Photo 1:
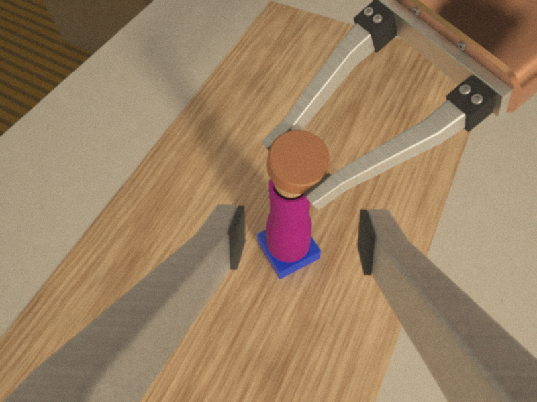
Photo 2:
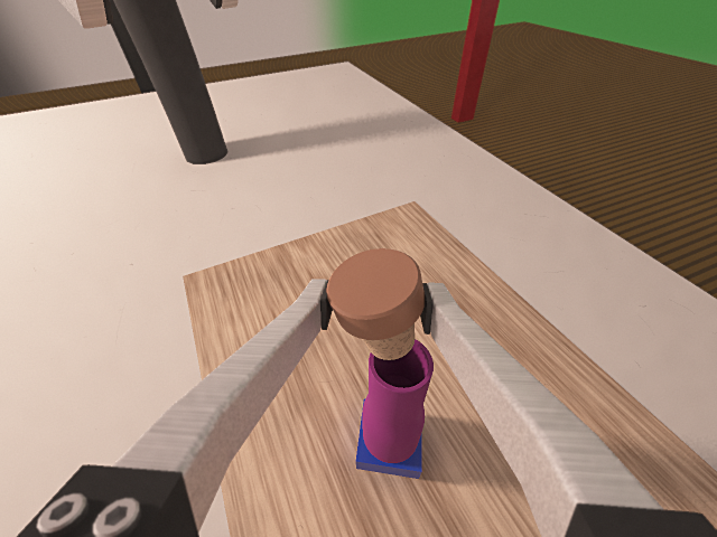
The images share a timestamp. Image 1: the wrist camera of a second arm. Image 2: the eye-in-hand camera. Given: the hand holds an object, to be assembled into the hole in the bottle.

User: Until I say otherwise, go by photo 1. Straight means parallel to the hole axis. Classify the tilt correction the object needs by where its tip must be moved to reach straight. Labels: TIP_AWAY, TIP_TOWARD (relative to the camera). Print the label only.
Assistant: TIP_TOWARD
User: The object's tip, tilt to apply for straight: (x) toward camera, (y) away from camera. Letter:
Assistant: x
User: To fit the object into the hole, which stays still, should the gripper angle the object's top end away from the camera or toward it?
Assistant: Angle the top end 11.1 degrees away from the camera.
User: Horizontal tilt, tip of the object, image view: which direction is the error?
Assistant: Left
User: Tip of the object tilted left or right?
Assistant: Left
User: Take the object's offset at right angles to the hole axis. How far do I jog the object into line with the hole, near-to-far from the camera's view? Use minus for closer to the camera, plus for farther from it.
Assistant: +6.7 mm
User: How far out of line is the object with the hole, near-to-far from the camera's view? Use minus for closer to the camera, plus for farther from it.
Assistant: -6.7 mm
